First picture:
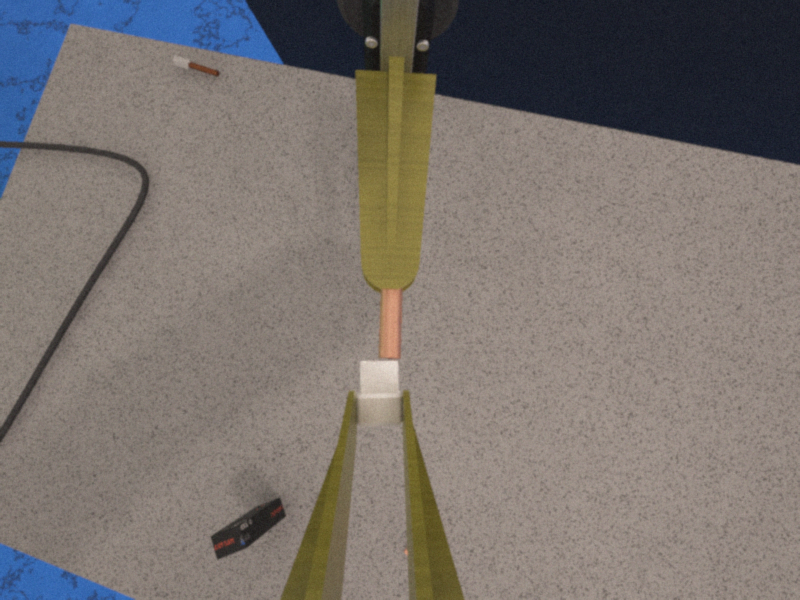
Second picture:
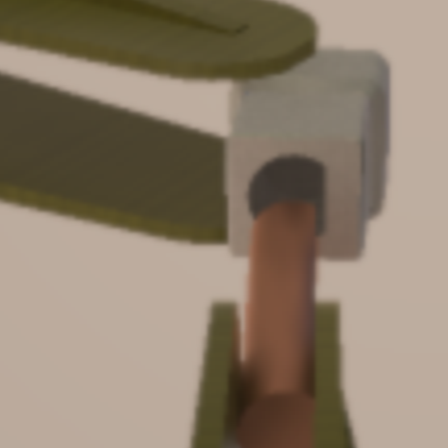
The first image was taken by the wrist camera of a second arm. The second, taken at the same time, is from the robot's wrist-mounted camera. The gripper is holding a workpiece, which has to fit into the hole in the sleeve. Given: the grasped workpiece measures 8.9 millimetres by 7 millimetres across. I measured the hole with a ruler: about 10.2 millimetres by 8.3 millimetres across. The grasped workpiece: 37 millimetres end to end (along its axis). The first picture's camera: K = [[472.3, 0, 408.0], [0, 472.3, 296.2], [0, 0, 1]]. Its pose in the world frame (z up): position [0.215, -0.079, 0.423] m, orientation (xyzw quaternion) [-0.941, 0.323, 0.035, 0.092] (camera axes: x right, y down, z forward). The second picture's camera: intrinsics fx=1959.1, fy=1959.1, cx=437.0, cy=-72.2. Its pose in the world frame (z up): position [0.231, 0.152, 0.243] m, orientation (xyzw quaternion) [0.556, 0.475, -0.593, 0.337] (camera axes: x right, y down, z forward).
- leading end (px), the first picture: [389, 358]
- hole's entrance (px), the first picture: [379, 360]
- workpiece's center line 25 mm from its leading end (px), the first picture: [391, 296]
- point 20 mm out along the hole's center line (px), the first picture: [378, 310]
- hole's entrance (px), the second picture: [295, 198]
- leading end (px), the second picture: [292, 238]
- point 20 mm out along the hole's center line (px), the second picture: [274, 285]
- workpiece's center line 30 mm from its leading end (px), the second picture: [287, 393]
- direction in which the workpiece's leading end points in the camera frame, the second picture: [-0.06, -0.33, 0.94]
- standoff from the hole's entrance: 0.9 mm
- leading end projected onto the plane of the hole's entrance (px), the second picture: [293, 234]
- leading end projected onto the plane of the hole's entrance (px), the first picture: [389, 360]
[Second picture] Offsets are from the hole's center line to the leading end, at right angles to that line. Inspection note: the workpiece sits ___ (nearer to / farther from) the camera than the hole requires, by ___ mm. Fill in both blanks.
Farther from, 4.1 mm
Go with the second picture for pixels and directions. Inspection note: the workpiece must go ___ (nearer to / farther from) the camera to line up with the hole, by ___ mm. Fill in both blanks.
Nearer to, 4.1 mm
